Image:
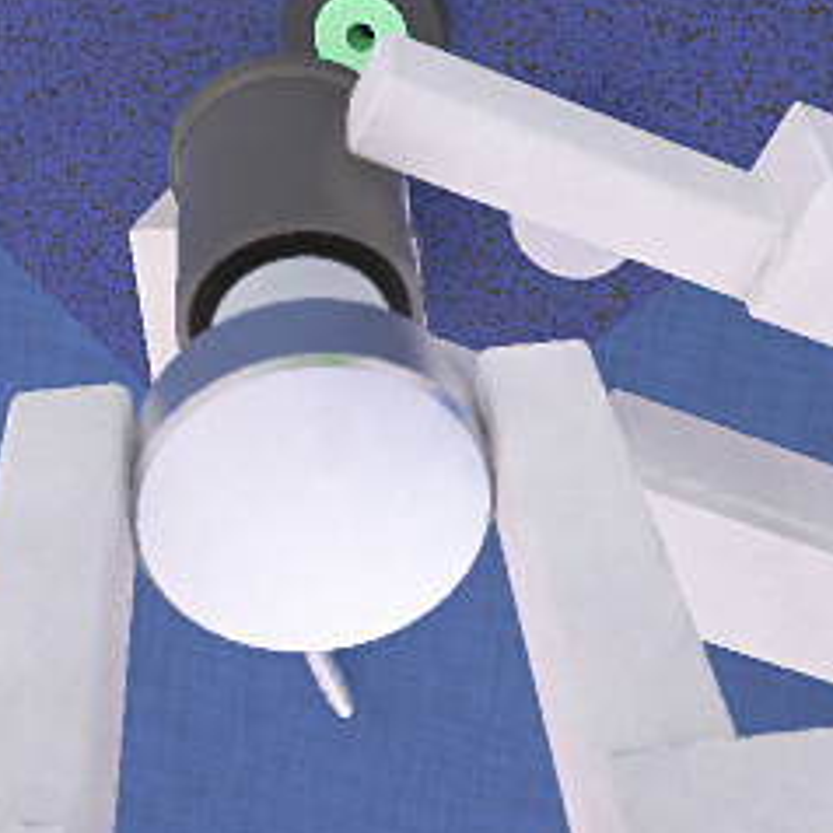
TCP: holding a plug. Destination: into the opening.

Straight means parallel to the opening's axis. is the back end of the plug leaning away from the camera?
no
